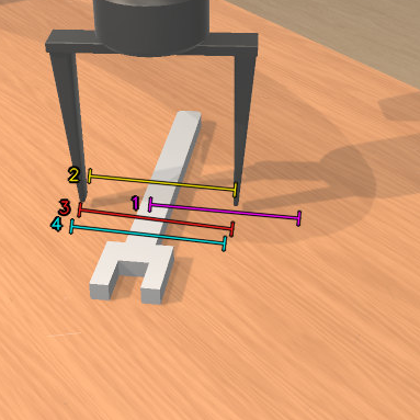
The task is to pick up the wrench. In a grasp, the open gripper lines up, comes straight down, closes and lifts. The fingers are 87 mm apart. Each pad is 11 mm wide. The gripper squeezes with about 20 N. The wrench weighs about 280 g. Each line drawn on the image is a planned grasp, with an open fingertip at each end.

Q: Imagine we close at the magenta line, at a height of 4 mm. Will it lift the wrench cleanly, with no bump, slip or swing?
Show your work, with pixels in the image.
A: Open fingertips: (150, 204) and (298, 218)
Way in: a finger hits the wrench at (151, 192).
Answer: No.
